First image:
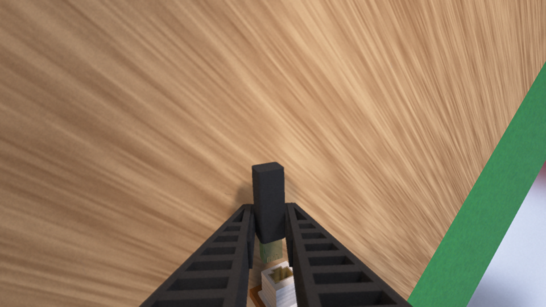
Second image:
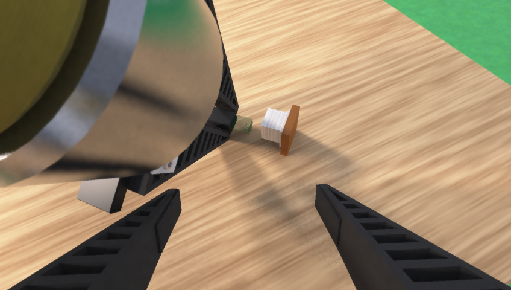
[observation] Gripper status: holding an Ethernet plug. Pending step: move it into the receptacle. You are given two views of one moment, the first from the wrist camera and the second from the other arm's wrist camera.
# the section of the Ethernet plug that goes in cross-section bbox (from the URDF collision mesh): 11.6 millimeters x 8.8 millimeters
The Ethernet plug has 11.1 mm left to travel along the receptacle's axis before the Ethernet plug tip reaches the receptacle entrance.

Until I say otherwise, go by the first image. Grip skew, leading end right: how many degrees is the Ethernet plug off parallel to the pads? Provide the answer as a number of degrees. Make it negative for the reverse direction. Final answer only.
1
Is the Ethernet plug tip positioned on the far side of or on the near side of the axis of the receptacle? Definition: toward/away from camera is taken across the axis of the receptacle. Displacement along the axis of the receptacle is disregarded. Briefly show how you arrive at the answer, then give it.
The first image: leading end at (271, 257), receptacle at (281, 274)
The second image: leading end at (250, 126), receptacle at (264, 123)
Let g be the gap along the axis, d the offset away from the first image's camera, and s the offset to the right in the first image
s ≈ -5.9 mm
In the first image it looks 9.2 mm out along the axis: 0.75 g + 0.66 d + 0.02 s = 9.2
In the second image it looks 10.6 mm out along the axis: 0.98 g - 0.22 d - 0.02 s = 10.6
Solving: g = 11.0 mm, d = 1.6 mm
Answer: far side
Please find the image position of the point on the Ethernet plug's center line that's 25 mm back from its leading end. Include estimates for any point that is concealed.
(269, 220)
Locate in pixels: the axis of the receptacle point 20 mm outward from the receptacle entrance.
(281, 245)
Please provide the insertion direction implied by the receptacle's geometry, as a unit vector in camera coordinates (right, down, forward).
[0.02, 0.96, 0.28]
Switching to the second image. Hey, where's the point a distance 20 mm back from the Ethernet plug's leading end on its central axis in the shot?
(228, 120)
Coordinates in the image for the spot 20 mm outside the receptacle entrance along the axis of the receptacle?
(242, 116)
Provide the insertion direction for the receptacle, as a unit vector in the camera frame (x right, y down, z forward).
[0.93, 0.28, -0.23]
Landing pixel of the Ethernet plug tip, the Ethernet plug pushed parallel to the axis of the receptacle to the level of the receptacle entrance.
(263, 130)
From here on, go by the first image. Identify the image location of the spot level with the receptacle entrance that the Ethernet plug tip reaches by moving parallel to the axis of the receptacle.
(271, 273)
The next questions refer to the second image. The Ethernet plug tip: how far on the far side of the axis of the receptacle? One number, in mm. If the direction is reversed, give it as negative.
1.1
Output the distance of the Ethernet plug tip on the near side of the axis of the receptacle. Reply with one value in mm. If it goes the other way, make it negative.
-1.1
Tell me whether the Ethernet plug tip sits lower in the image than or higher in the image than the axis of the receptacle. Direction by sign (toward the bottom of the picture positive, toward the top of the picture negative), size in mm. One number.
6.0
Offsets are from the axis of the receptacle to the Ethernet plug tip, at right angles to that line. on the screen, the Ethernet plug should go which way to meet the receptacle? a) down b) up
b
